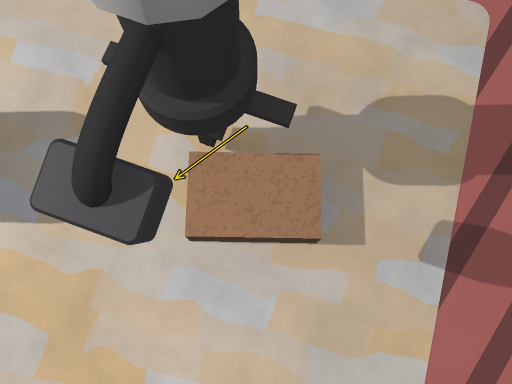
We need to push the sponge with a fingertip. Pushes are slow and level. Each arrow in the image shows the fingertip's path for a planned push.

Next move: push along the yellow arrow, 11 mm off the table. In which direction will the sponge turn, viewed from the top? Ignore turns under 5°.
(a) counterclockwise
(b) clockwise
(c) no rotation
a
